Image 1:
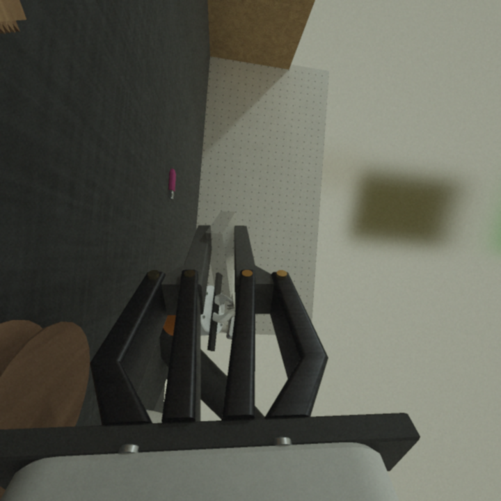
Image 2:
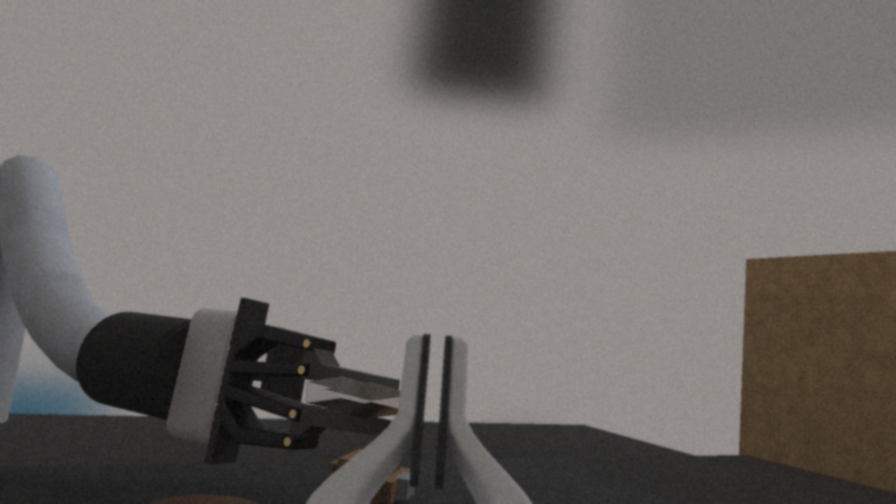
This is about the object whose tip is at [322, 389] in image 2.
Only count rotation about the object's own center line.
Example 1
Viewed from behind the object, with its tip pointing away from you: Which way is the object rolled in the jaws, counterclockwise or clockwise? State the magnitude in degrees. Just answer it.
Clockwise, 14.8°

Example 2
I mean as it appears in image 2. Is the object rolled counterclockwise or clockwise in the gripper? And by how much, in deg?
Counterclockwise, 14.8°
